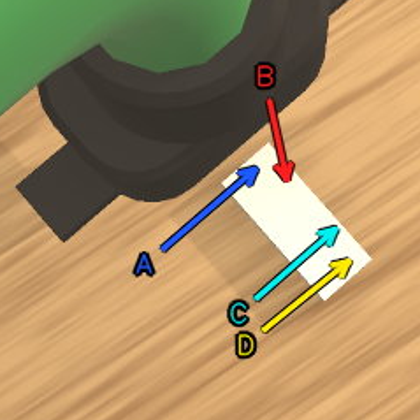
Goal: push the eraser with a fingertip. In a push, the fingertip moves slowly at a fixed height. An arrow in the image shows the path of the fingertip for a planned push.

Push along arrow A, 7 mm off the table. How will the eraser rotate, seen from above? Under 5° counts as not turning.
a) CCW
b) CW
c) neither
b
